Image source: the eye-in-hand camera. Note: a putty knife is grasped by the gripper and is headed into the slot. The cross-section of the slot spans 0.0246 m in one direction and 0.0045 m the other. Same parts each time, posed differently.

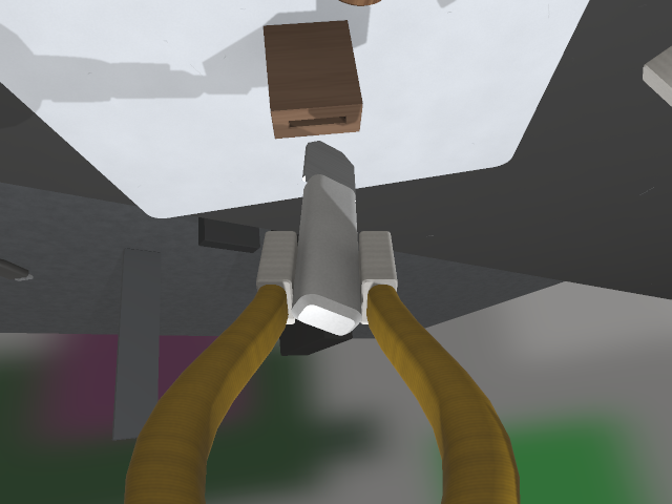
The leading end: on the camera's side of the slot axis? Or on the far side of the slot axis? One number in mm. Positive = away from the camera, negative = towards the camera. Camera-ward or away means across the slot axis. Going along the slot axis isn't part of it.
2.9
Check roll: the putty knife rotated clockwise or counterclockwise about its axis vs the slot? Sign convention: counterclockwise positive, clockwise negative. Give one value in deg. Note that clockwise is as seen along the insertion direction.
-30
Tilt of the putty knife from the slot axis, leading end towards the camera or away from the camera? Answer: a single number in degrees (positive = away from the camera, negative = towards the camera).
28
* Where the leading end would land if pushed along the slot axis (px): (327, 125)
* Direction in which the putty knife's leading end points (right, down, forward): [0.00, -0.65, 0.76]
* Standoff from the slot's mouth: 11.6 mm

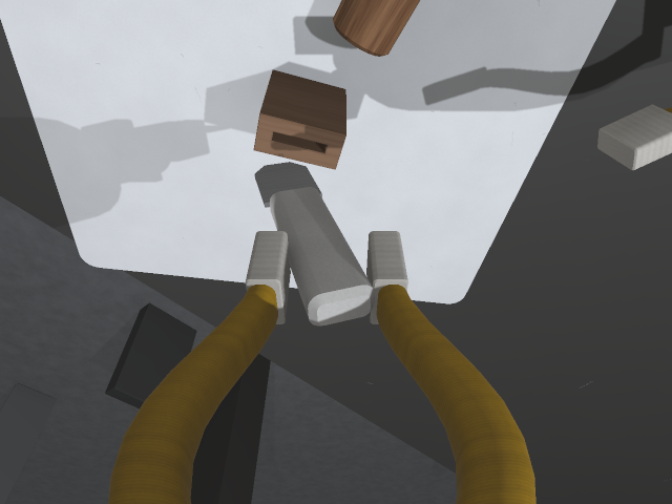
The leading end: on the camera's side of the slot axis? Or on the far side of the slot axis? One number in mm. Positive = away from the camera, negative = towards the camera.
5.6
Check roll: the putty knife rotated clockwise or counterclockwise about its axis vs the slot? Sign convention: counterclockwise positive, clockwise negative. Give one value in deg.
15
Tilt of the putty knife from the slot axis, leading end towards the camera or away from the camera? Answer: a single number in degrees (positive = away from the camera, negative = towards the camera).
12
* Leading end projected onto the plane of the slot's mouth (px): (280, 150)
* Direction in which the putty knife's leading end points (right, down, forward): [-0.29, -0.54, 0.79]
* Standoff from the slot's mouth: 11.9 mm

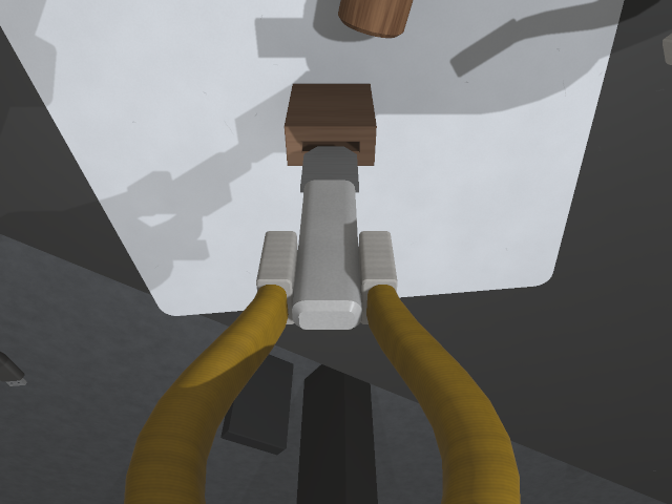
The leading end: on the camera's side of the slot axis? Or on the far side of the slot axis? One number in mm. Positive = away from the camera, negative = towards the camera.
0.0
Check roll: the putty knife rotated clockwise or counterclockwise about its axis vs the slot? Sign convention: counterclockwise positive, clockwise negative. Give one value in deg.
0
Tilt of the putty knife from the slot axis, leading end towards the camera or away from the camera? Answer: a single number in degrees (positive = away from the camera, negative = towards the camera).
0
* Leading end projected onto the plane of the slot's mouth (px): (330, 147)
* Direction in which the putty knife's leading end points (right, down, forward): [0.00, -0.65, 0.76]
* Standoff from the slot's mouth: 0.1 mm

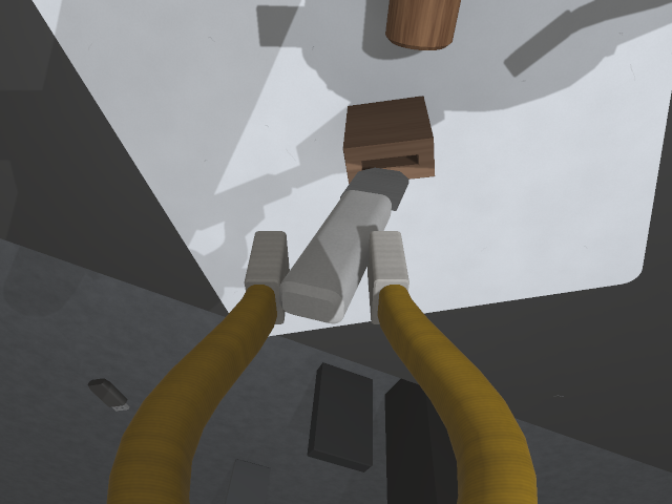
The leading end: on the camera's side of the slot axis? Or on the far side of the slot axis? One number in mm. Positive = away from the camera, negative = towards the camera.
1.9
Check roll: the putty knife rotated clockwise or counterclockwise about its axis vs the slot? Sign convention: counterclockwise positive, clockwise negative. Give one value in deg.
-9
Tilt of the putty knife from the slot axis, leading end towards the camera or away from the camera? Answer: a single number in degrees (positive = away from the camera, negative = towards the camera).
8
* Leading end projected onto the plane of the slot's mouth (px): (387, 167)
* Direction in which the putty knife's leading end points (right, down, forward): [0.31, -0.51, 0.80]
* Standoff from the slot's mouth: 2.9 mm

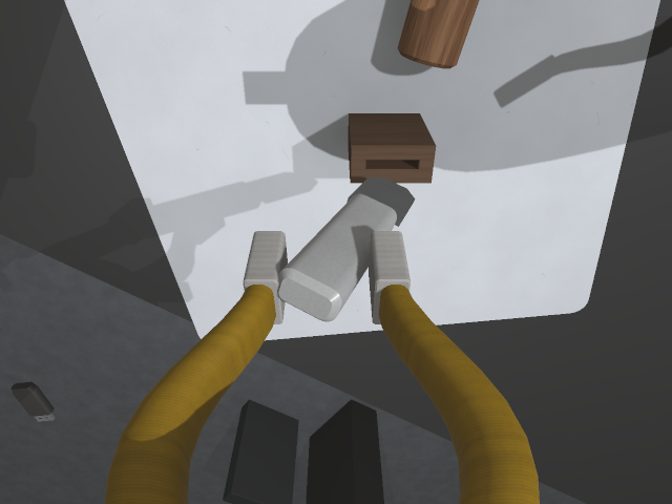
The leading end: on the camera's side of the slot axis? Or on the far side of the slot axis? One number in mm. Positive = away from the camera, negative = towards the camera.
2.8
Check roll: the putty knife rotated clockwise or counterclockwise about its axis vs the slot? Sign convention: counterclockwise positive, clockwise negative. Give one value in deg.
-17
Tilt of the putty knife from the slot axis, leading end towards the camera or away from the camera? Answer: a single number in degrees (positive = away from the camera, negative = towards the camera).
12
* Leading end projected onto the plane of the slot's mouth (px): (391, 170)
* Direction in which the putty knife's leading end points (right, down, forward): [0.36, -0.43, 0.83]
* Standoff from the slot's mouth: 14.5 mm

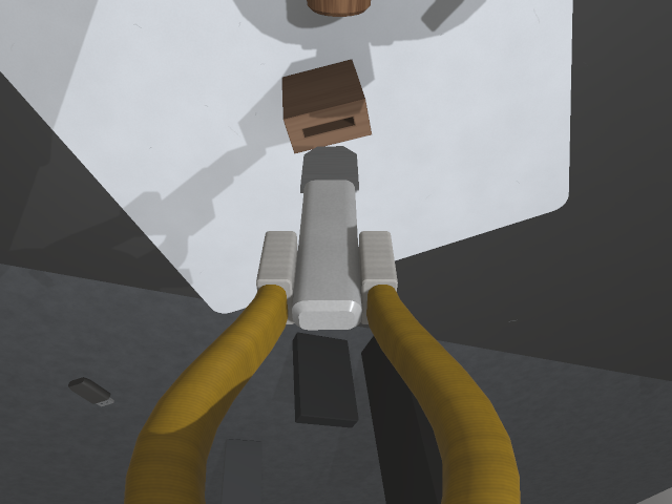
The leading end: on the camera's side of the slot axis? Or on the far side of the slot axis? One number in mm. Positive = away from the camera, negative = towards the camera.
-2.4
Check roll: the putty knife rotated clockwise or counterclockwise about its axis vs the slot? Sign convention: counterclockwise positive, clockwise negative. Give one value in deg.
-12
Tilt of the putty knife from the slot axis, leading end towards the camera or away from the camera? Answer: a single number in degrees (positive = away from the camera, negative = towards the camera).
3
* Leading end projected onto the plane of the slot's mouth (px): (326, 123)
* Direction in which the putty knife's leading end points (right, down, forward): [0.00, -0.65, 0.76]
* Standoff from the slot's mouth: 21.7 mm

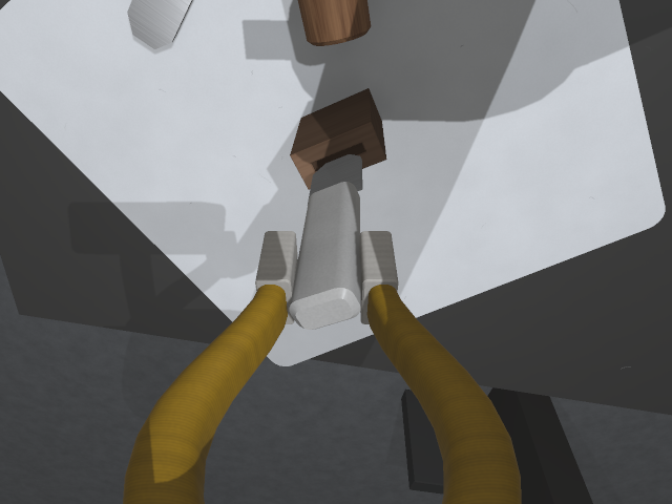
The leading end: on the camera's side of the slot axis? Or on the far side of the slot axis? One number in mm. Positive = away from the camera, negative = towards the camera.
-0.1
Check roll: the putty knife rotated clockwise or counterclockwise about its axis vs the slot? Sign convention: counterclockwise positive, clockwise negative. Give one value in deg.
0
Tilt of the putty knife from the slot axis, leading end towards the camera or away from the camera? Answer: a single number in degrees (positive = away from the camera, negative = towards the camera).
0
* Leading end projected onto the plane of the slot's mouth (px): (338, 157)
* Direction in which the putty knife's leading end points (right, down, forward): [0.04, -0.58, 0.81]
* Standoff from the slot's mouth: 2.1 mm

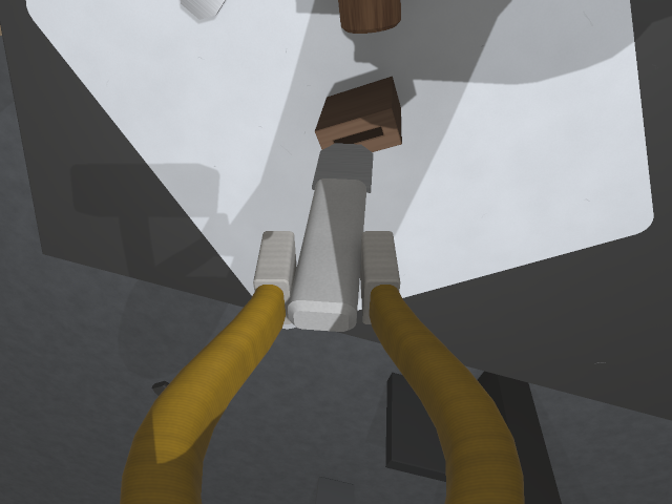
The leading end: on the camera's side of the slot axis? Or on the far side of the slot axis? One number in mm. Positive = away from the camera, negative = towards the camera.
-8.2
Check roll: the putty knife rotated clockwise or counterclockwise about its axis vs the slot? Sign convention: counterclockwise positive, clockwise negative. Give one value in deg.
-20
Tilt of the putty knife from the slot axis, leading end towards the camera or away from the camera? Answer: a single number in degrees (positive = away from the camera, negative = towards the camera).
-4
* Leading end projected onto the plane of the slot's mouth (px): (352, 120)
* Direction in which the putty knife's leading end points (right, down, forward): [0.09, -0.66, 0.75]
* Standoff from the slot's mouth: 26.7 mm
